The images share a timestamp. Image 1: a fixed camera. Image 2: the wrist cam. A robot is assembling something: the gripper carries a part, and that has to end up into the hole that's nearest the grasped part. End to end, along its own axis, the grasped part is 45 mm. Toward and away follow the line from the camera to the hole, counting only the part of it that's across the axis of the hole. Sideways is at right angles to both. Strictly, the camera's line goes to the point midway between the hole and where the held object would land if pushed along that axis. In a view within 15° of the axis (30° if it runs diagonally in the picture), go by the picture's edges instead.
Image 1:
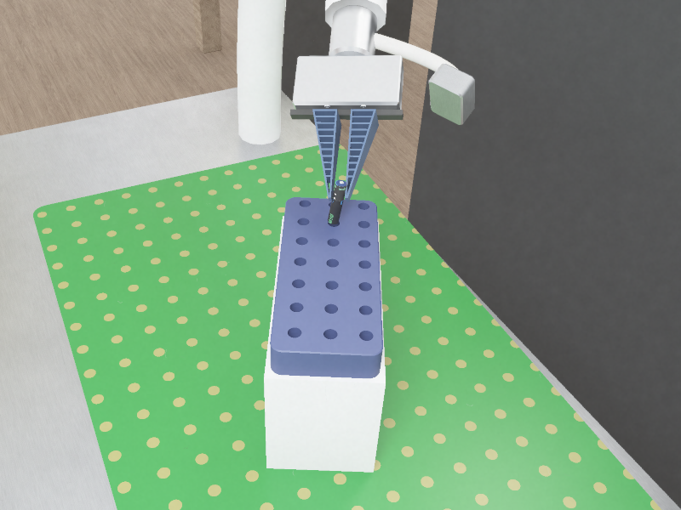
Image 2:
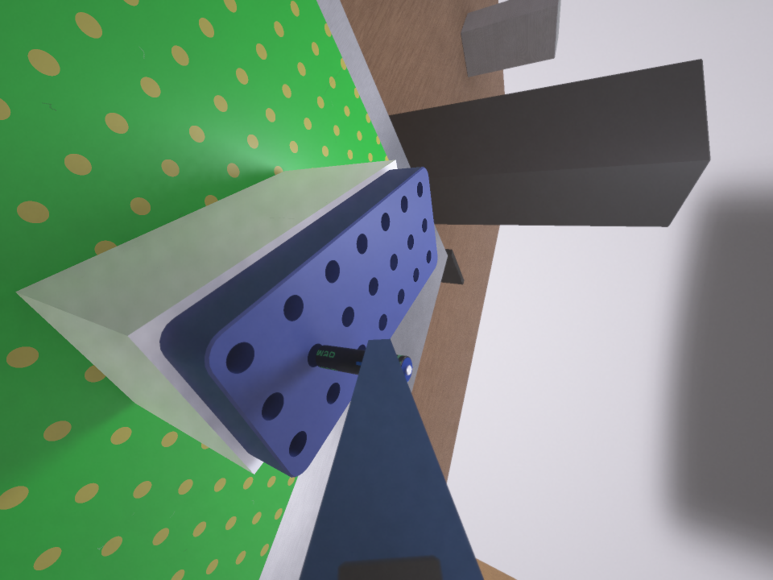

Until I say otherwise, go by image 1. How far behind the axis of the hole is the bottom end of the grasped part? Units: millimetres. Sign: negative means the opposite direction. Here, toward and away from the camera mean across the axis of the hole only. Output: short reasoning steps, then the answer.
Image 1: leading end at (333, 221), hole at (333, 223)
Image 2: leading end at (323, 356), hole at (315, 355)
Let g be the gap along the axis, d the offset away from image 1's camera, and s the offset to the right in image 1
s ≈ -0.8 mm
In image 1 it looks 1.7 mm out along the axis: 0.79 g + 0.62 d = 1.7
In image 2 it looks 3.3 mm out along the axis: 0.78 g - 0.35 d - 0.51 s = 3.3
Solving: g = 3.1 mm, d = -1.3 mm
Answer: -1.3
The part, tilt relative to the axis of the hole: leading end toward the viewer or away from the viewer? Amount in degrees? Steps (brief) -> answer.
Leading end at (333, 221)
30 mm back along its center line: (338, 195)
If it were straight, that would be at (334, 195)
The difference has a component of 0.1 px toward the viewer
At about 0.66 px/mm, that's 0.1 / 0.66 = 0.2 mm
Its back end leans asin(0.2 / 30) = 0° that way
Answer: 0 deg
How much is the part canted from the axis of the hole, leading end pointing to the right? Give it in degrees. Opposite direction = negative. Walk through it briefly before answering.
Leading end at (333, 221)
30 mm back along its center line: (338, 195)
If it were straight, that would be at (334, 195)
The difference has a component of 4.3 px to the right
At about 1.11 px/mm, that's 4.3 / 1.11 = 3.9 mm
Its back end leans asin(3.9 / 30) = 7° that way, so its leading end points to the left
Answer: -7
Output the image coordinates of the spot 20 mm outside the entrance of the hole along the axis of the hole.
(334, 205)
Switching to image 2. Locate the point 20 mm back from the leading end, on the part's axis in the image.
(357, 361)
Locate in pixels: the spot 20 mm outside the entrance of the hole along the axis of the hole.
(351, 365)
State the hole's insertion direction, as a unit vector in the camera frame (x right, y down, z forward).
[-0.87, -0.11, 0.47]
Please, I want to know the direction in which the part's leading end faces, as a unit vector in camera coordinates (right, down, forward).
[-0.85, 0.00, 0.53]
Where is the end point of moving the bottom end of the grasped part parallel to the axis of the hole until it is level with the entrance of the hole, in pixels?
(318, 354)
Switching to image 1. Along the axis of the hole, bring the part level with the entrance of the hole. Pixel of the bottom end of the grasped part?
(332, 223)
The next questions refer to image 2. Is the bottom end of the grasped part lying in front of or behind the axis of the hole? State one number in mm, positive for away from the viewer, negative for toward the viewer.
1.4
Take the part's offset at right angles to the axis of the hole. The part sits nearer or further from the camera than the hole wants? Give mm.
Further, 1.4 mm.
